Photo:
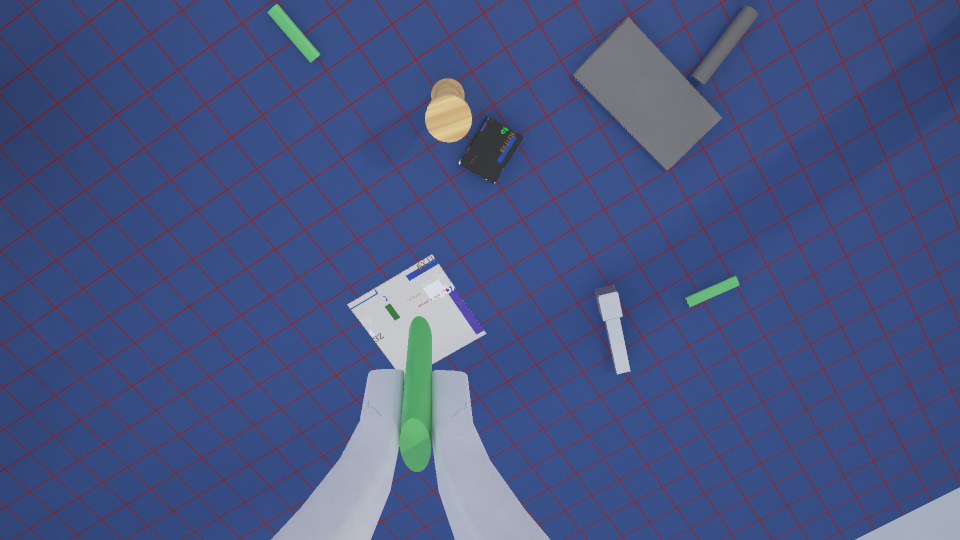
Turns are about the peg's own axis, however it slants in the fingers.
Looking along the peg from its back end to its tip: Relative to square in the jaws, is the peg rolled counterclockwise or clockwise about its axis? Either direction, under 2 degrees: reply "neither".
Counterclockwise
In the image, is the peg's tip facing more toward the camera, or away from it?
Away
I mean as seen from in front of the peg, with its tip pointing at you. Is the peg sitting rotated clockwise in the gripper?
Yes
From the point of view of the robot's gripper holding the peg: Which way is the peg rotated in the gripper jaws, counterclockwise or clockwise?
Counterclockwise
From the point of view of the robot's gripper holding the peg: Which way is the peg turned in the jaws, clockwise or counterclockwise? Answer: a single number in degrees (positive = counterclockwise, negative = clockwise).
6.4
